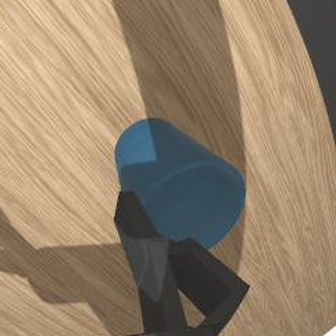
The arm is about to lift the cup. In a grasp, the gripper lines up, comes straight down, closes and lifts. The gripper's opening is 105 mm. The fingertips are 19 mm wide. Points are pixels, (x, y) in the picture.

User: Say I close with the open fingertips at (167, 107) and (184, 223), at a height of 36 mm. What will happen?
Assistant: It's held firmly, and lifts cleanly.
